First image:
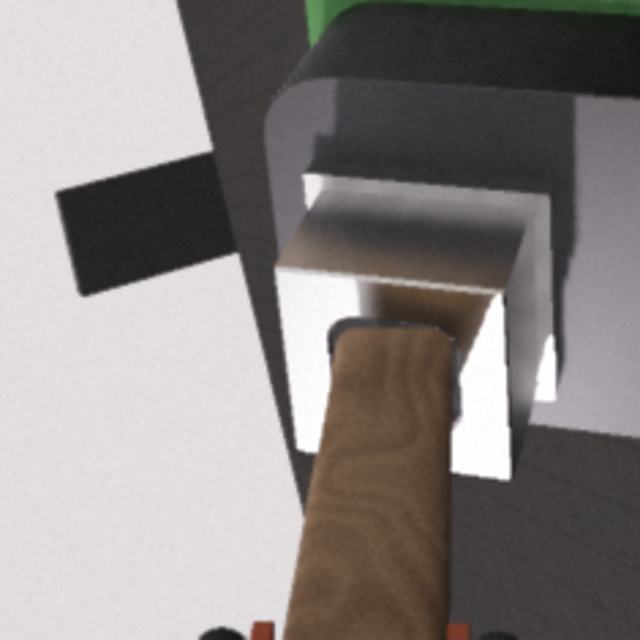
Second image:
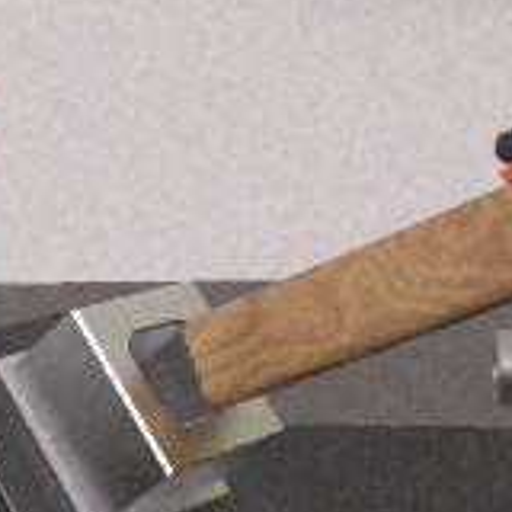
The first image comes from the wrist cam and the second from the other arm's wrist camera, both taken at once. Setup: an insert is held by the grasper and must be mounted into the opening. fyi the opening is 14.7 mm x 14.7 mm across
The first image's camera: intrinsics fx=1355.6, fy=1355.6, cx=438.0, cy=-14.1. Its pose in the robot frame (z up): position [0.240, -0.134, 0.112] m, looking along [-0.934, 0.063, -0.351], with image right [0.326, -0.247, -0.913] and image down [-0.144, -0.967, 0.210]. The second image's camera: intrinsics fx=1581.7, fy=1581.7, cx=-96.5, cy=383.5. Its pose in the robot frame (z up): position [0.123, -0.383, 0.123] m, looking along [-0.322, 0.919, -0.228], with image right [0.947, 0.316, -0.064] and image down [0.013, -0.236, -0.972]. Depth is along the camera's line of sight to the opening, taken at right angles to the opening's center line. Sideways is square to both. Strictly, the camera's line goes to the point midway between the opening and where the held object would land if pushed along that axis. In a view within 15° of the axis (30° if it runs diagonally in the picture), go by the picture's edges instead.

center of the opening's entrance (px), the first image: [394, 376]
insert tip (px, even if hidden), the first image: [395, 377]
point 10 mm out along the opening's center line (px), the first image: [369, 437]
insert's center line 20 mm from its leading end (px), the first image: [384, 488]
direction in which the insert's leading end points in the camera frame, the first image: [0.02, -0.25, 0.97]
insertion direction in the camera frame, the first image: [0.24, -0.40, 0.88]
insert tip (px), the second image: [214, 362]
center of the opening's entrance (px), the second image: [182, 371]
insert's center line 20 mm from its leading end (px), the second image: [339, 312]
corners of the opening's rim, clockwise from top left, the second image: [122, 337], [188, 318], [241, 404], [176, 427]
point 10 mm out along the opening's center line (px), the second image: [227, 334]
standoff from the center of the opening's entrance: 3.4 mm
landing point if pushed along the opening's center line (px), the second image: [199, 374]
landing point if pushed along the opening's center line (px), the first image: [403, 357]
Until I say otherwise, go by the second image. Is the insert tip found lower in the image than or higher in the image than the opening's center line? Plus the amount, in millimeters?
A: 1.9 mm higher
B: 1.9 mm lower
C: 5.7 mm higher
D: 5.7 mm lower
B
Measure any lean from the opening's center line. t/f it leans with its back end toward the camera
false
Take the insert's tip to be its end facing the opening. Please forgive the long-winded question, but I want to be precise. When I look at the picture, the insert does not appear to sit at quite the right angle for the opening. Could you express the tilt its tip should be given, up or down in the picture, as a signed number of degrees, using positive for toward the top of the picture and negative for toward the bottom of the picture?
-15.1°
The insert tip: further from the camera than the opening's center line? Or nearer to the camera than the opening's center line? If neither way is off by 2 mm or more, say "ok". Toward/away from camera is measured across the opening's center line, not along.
further
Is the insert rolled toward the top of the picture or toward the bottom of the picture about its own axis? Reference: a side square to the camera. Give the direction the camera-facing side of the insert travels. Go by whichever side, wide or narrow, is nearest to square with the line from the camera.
up
